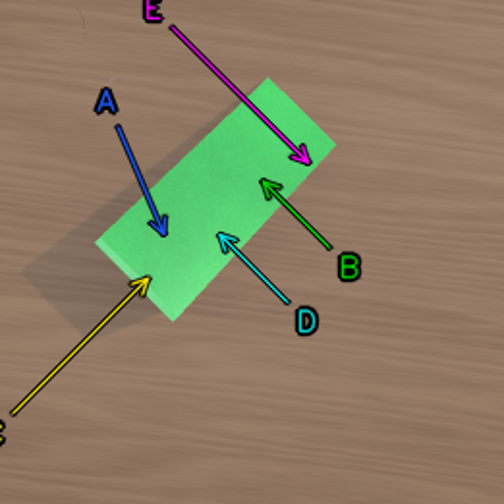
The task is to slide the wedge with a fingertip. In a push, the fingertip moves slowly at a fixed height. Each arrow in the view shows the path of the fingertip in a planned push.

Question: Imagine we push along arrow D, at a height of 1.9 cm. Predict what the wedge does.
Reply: It slides along with almost no turn.
